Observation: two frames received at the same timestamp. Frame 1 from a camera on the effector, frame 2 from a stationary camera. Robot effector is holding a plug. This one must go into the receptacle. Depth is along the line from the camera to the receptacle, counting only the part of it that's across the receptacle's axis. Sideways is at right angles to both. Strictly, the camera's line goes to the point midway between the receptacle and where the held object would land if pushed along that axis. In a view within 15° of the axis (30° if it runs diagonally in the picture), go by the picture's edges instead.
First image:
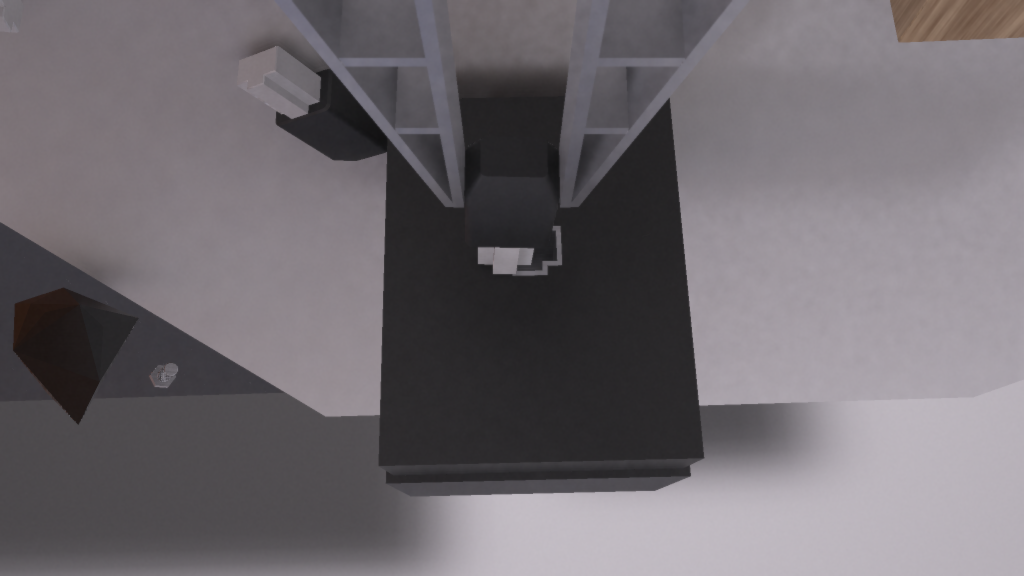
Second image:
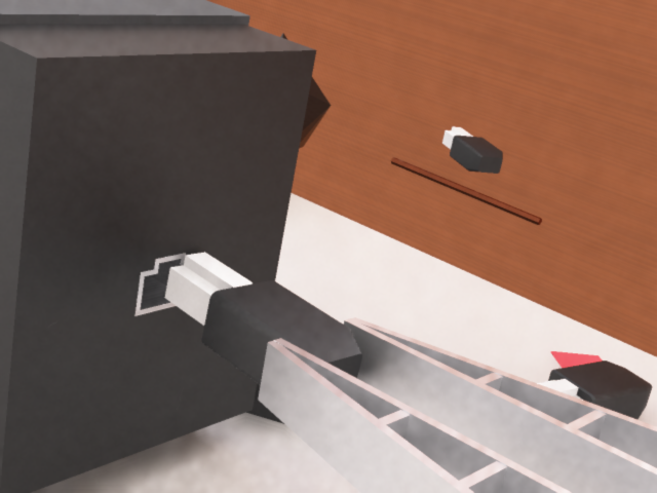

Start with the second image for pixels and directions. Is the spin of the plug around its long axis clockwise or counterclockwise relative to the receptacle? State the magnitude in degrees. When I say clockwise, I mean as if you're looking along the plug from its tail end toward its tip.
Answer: Clockwise, 1°

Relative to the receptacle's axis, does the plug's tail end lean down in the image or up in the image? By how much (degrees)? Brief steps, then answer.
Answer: Tip at (189, 278)
20 mm back along its center line: (254, 322)
If it were straight, that would be at (258, 318)
The difference has a component of 5.3 px down in the image
At about 5.3 px/mm, that's 5.3 / 5.3 = 1.0 mm
Its tail end leans asin(1.0 / 20) = 3° that way, so its tip points up in the image
Answer: Down, 3°

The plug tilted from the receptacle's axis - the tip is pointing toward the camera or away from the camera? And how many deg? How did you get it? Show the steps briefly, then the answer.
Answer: If it were straight, the plug would be seen about 49° from end-on
It's seen about 47° from end-on
Its tail end leans 49 - 47 = 2° toward the camera, so its tip points away from the camera
Answer: Away, 2°

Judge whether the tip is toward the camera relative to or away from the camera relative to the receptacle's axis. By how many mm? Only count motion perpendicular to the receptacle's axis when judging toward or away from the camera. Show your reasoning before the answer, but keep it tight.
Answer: The second image: tip at (189, 278), receptacle at (166, 287)
The first image: tip at (504, 251), receptacle at (529, 246)
Let g be the gap along the axis, d the offset away from the second image's camera, and s the offset downward in the second image
s ≈ -4.0 mm
In the second image it looks 3.0 mm out along the axis: 0.75 g + 0.67 d + 0.01 s = 3.0
In the first image it looks -5.4 mm across the axis (right is positive): -0.88 d + 0.47 s = -5.4
Solving: g = 0.5 mm, d = 4.0 mm
Answer: Away, 4.0 mm

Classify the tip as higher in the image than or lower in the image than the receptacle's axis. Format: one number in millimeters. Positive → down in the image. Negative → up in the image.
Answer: -4.0
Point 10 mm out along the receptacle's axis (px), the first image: (530, 229)
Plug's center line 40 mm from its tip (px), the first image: (513, 163)
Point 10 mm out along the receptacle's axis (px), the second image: (199, 307)
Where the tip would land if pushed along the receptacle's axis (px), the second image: (188, 277)
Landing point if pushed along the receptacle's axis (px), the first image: (504, 251)

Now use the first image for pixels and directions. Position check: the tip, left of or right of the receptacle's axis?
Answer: Left

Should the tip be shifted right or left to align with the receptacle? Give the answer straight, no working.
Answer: Right
